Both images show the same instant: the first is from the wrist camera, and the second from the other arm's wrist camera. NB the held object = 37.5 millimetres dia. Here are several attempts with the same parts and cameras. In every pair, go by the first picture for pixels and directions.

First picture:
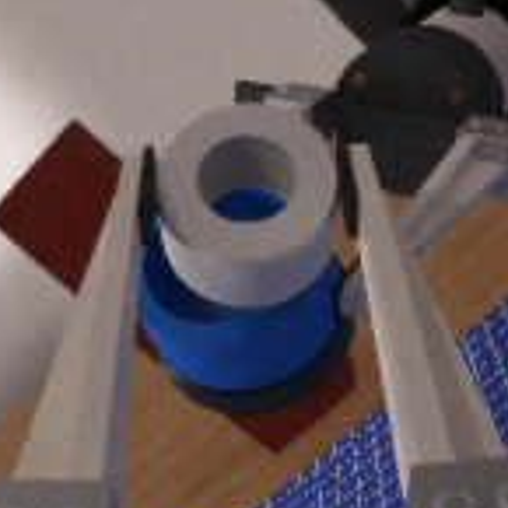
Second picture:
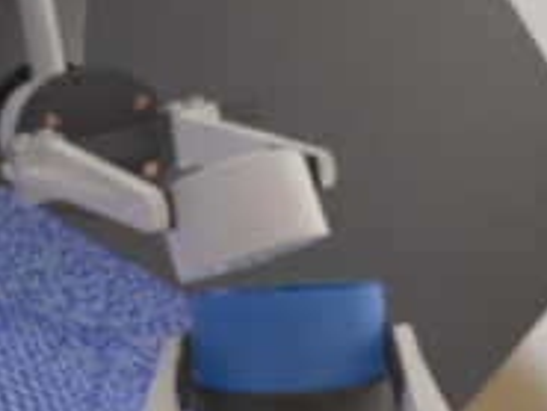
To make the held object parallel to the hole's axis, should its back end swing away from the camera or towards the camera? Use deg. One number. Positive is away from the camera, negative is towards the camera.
14

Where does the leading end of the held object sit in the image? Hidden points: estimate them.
(249, 227)

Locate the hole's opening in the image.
(223, 252)

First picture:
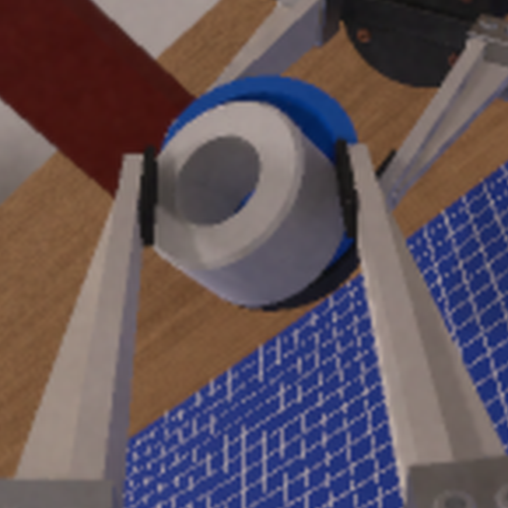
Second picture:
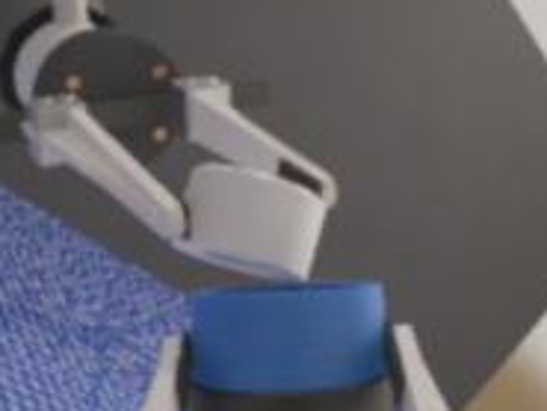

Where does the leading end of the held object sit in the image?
(268, 224)

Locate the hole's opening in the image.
(257, 158)

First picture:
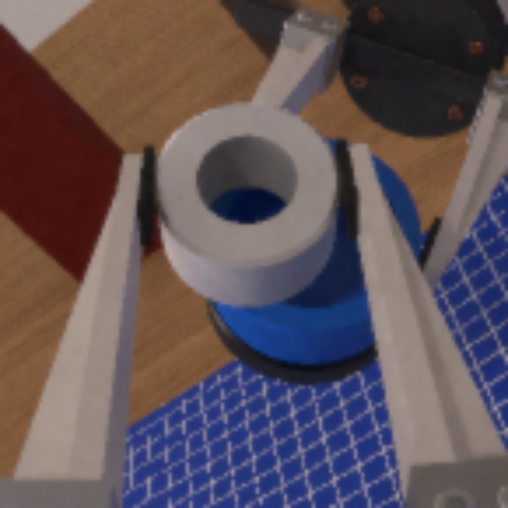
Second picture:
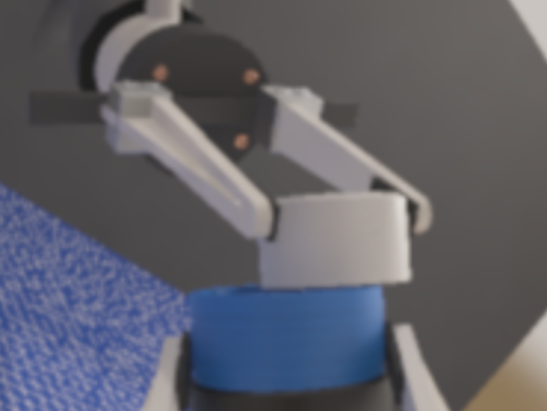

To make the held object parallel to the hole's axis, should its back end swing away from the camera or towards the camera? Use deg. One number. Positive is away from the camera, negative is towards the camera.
1

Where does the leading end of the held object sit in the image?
(248, 226)

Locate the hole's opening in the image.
(312, 228)

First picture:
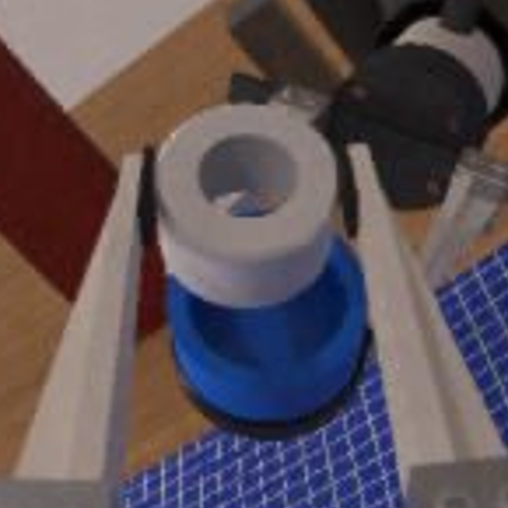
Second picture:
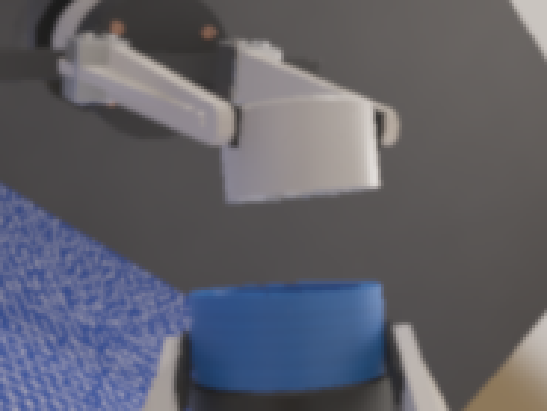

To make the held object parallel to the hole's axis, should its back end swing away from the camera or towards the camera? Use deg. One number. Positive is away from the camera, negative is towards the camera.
0

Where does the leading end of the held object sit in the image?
(245, 230)

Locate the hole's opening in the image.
(267, 295)

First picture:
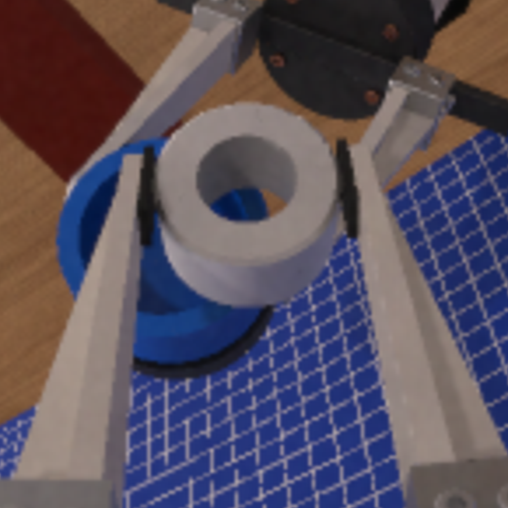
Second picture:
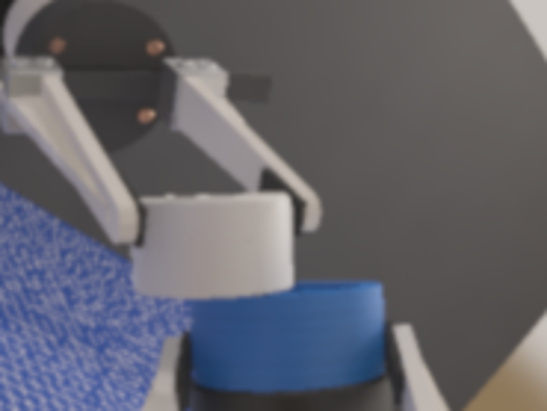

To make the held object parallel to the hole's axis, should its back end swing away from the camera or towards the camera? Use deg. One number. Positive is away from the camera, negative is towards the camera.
-4

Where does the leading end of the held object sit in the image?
(249, 227)

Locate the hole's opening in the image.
(162, 232)

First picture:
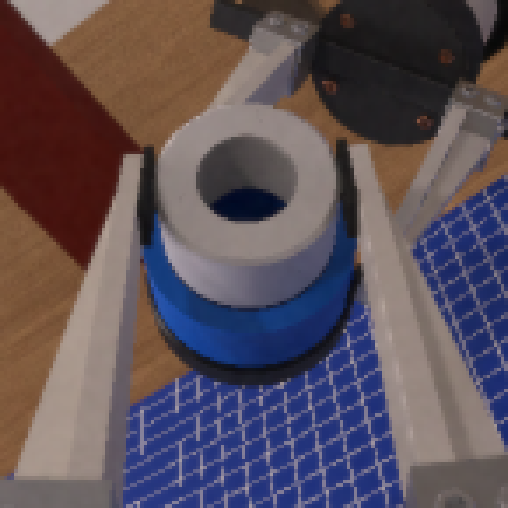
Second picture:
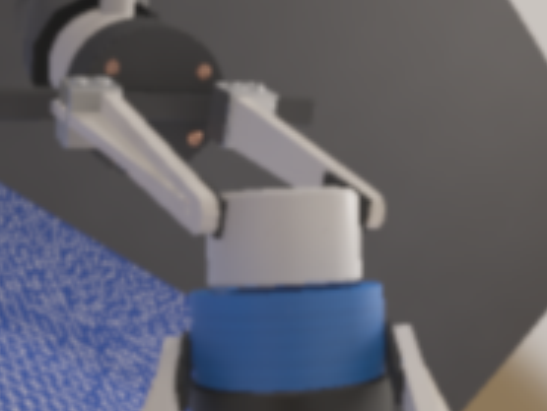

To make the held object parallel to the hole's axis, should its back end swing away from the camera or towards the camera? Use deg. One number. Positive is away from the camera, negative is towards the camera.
0

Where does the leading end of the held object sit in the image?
(249, 227)

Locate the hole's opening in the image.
(249, 231)
